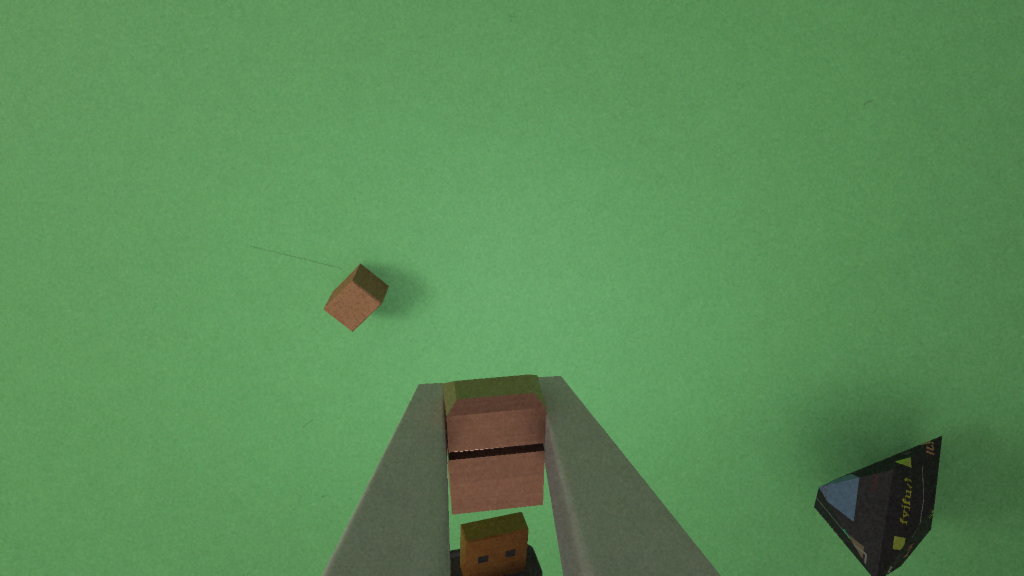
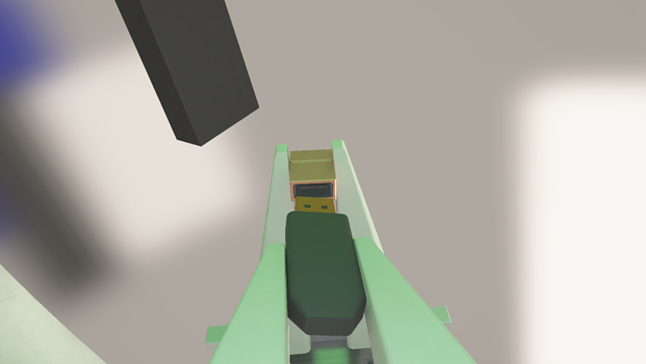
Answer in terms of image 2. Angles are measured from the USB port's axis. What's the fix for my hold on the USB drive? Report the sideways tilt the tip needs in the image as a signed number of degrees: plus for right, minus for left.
2.1°

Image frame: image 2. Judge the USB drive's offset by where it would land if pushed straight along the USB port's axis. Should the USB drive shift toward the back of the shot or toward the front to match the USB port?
Toward the back

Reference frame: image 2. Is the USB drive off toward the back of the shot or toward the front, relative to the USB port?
Toward the front

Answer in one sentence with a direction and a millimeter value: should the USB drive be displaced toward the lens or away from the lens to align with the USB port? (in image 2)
It should be displaced 2 mm away from the lens.

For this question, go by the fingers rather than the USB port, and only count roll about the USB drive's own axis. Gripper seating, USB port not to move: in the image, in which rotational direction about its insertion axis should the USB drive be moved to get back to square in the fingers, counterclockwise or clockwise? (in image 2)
Counterclockwise

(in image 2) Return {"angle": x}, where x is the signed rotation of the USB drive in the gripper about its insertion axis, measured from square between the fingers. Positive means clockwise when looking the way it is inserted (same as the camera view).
{"angle": 8.7}

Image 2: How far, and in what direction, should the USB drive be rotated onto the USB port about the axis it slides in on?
8.7 degrees counterclockwise
